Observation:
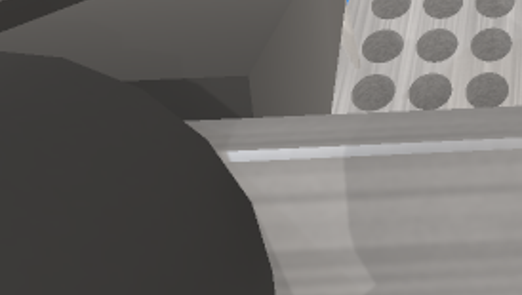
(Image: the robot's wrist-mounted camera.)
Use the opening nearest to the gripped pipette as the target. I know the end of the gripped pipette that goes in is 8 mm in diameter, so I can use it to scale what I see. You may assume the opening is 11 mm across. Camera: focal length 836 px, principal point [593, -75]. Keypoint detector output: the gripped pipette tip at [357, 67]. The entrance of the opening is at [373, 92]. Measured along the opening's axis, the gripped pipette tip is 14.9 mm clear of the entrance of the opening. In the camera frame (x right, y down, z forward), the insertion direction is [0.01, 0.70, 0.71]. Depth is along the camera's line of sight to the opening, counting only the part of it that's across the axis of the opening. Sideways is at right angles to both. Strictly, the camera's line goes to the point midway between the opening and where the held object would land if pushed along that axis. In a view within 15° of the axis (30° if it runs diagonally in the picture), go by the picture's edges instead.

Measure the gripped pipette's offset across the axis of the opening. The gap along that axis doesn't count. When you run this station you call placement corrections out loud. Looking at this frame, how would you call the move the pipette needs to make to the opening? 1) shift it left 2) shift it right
2

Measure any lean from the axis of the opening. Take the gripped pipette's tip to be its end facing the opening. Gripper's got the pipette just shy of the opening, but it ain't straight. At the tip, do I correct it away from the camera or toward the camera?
Away

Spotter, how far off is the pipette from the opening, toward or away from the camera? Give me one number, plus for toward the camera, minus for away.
+2.2 mm

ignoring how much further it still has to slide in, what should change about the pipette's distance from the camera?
make it farther
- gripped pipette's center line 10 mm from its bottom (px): [346, 37]
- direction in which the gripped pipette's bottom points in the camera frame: [0.08, 0.78, 0.62]
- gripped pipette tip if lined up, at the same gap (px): [361, 57]
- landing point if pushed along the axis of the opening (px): [370, 101]
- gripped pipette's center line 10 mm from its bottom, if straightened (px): [348, 41]
